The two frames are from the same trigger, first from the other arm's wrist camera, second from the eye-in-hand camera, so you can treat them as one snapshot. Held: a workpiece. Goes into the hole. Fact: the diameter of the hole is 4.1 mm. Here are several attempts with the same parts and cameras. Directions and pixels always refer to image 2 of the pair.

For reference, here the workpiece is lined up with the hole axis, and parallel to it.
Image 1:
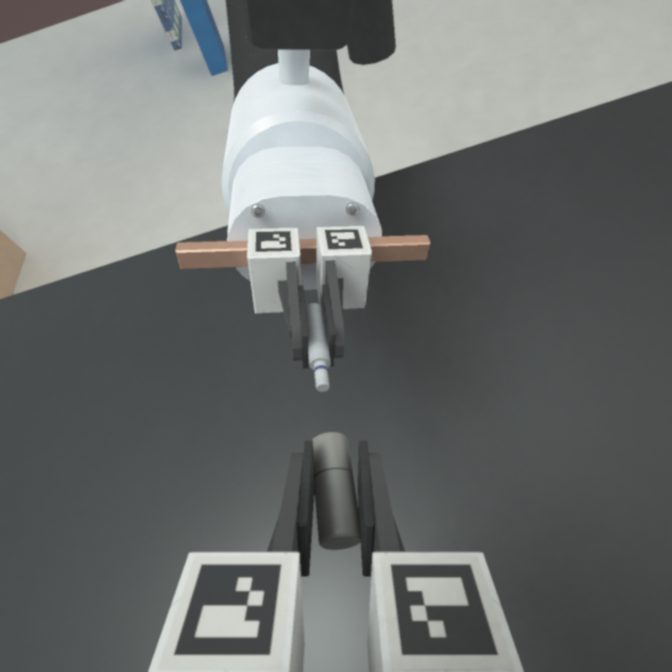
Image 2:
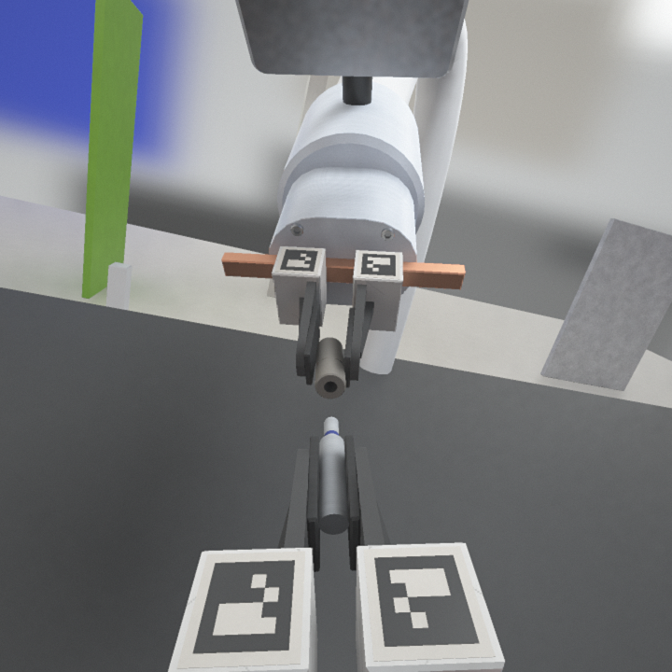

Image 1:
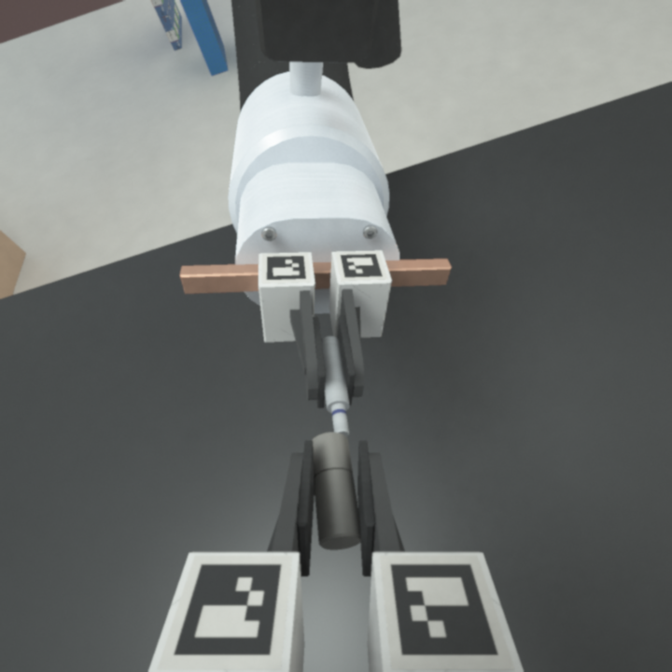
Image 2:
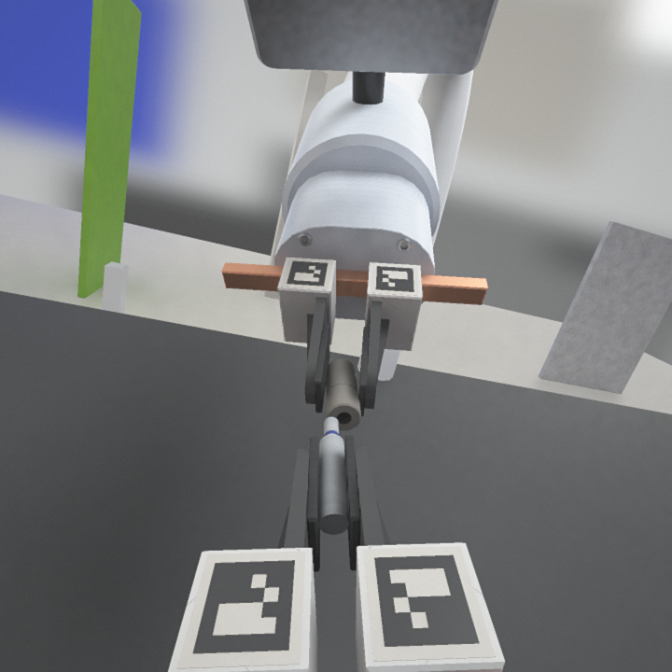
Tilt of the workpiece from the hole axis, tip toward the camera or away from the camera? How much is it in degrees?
0 deg

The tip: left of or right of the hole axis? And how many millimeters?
left, 3 mm
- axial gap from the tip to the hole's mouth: 1 mm

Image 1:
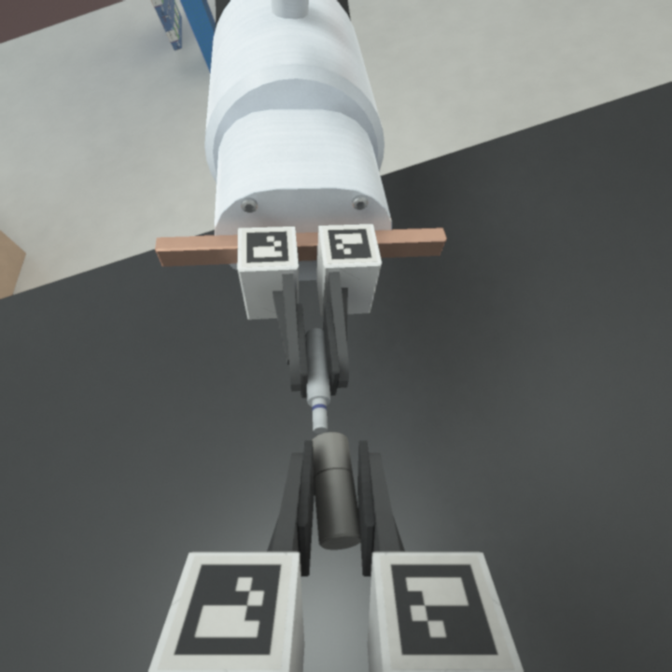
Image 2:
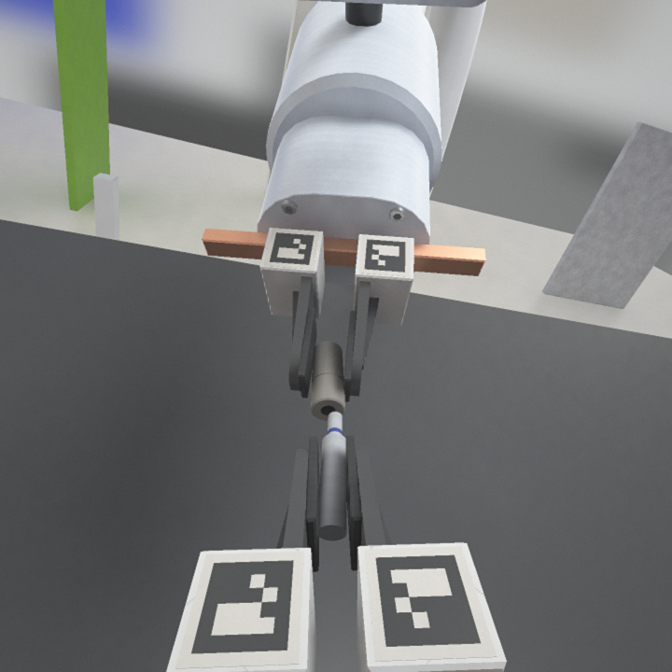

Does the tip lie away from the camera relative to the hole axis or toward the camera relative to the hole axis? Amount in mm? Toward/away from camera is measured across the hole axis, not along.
toward, 1 mm

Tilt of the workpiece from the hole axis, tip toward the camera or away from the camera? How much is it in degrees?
away, 3 deg

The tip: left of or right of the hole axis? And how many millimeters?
right, 2 mm
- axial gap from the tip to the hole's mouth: 3 mm

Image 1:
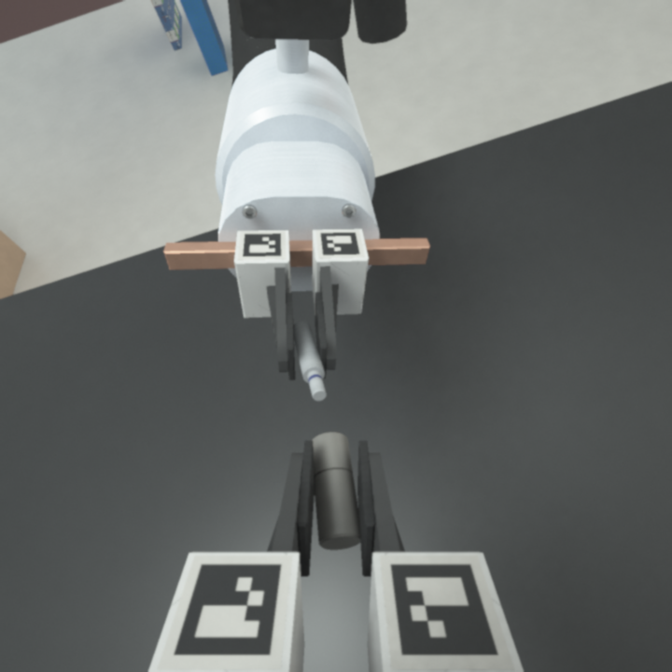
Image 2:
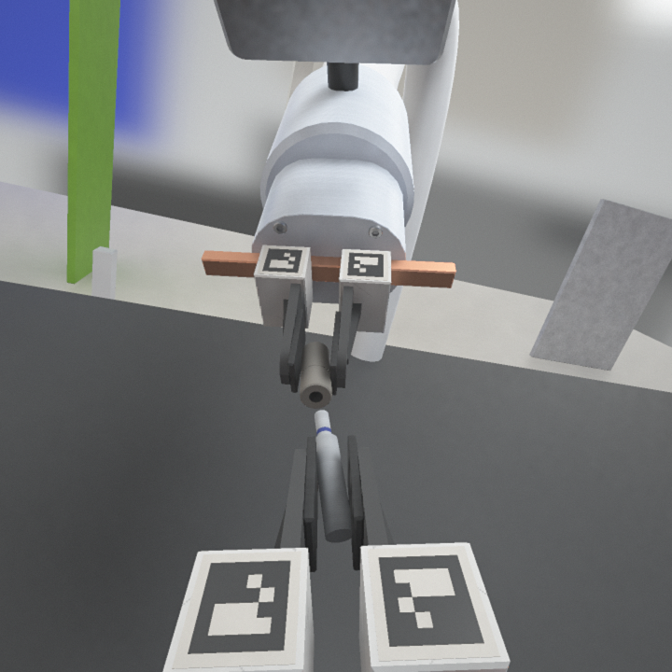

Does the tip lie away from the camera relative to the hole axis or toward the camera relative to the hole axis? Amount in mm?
toward, 3 mm

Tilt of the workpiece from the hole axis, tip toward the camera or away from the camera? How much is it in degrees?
toward, 11 deg

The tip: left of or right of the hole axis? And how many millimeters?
right, 1 mm
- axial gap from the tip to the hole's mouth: 12 mm

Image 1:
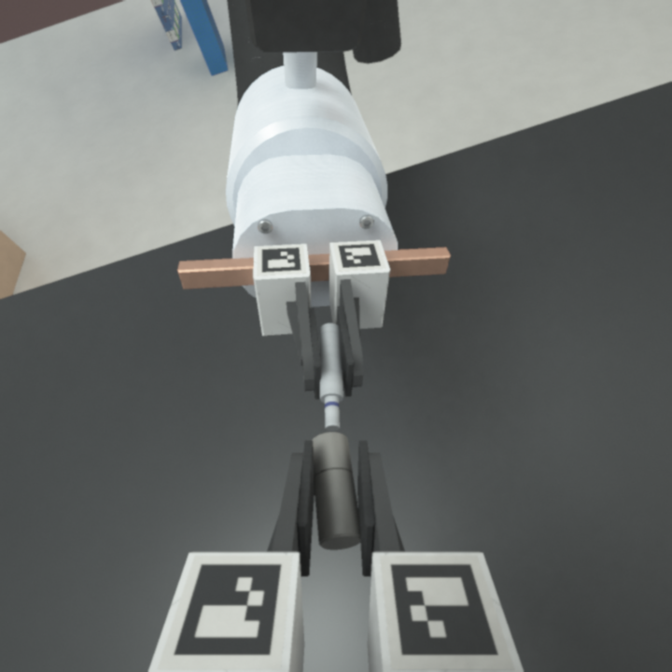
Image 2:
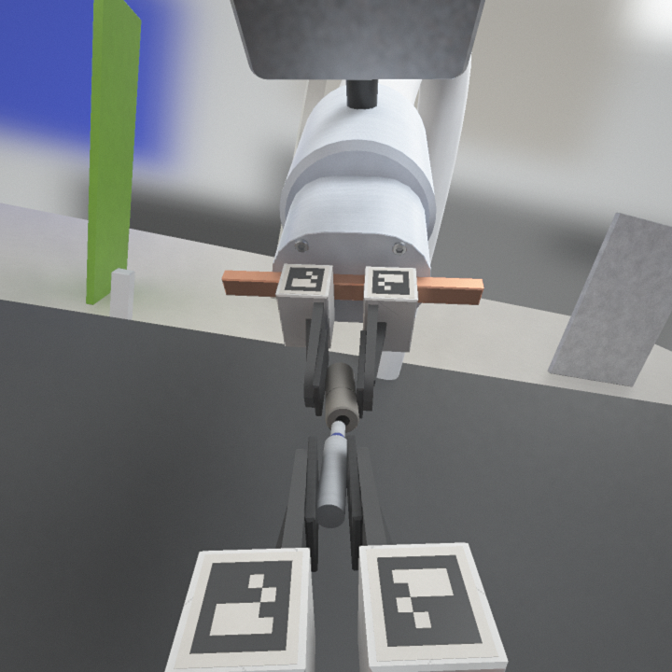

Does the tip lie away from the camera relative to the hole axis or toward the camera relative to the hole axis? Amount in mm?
toward, 1 mm

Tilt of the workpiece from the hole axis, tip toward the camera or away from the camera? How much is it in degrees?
away, 7 deg

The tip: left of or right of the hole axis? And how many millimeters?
left, 1 mm
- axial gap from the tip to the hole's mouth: 3 mm
